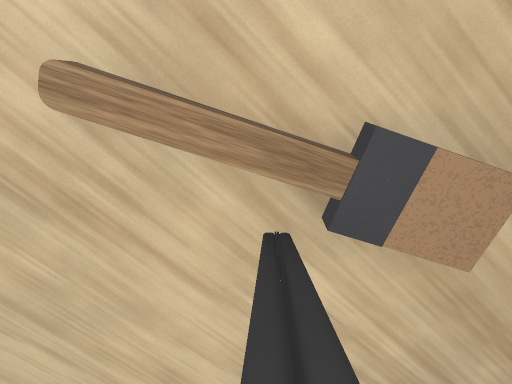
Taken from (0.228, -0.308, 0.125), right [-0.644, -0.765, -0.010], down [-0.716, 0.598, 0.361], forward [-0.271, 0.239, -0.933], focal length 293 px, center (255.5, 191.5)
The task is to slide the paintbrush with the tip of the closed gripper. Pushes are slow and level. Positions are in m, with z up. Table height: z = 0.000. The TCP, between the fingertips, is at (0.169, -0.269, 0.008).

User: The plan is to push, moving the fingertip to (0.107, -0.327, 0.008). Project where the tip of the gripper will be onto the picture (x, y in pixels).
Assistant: (455, 262)

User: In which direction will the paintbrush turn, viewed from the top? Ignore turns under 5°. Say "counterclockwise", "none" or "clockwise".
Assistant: none

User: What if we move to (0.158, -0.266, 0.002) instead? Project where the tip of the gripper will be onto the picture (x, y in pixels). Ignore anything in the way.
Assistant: (285, 253)

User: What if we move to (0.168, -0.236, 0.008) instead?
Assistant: (224, 281)
